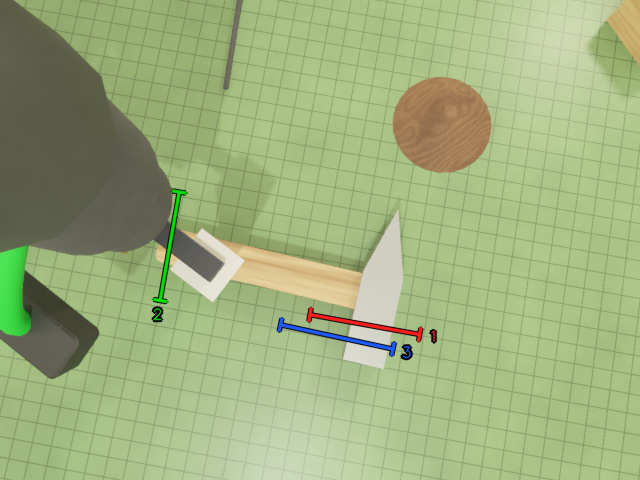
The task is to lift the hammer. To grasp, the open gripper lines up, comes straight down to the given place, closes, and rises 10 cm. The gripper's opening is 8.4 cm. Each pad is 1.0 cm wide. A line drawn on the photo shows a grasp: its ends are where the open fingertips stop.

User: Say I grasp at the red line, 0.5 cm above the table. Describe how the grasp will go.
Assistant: It's held firmly, and lifts cleanly.
